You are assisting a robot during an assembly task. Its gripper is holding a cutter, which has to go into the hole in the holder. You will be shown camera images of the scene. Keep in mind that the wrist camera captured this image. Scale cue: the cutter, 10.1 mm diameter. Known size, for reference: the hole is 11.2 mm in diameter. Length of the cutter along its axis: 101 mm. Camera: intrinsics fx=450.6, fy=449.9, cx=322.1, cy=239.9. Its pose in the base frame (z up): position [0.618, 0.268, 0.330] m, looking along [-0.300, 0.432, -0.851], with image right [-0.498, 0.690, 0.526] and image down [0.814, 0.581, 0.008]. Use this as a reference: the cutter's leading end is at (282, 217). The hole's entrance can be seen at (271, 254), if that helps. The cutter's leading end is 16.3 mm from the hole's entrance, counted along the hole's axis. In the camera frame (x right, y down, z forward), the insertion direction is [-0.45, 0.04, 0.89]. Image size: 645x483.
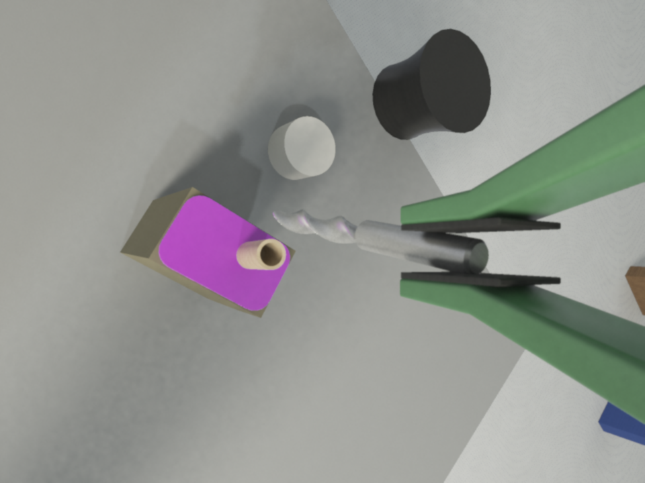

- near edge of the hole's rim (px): (260, 256)
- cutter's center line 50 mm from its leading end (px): (354, 232)
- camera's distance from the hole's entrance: 21.2 cm
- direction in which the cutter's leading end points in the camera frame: [-0.58, -0.15, 0.80]
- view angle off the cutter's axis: 31 degrees
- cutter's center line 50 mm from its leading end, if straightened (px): (337, 204)
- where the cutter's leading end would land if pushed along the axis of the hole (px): (269, 220)

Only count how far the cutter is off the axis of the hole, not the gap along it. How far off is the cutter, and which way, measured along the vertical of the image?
16 mm toward the top

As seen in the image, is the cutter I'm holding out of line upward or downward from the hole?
upward

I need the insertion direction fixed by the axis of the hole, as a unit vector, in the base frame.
[-0.01, 0.10, -1.00]

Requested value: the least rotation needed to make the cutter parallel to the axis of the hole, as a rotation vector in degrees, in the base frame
[13, -4, 0]

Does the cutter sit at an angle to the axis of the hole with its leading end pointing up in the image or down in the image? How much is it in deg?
up, 12 degrees

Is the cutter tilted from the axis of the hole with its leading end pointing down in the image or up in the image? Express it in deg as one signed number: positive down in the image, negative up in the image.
-12

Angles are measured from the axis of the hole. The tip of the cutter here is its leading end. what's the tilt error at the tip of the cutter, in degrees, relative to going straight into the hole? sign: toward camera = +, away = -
+7°

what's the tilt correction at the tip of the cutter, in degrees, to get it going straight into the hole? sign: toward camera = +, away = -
-7°
